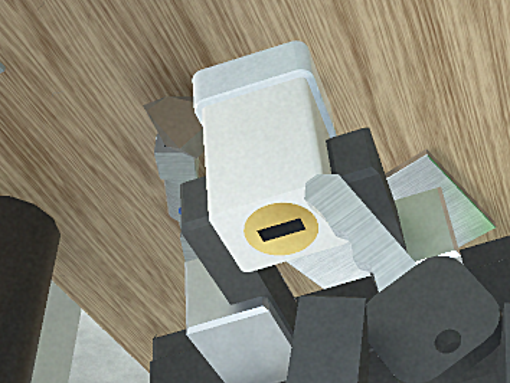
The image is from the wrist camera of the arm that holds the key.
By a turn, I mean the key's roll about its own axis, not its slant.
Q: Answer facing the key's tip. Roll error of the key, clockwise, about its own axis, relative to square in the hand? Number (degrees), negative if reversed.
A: 21

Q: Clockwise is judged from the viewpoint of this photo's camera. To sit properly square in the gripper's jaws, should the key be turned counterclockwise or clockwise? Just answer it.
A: Clockwise
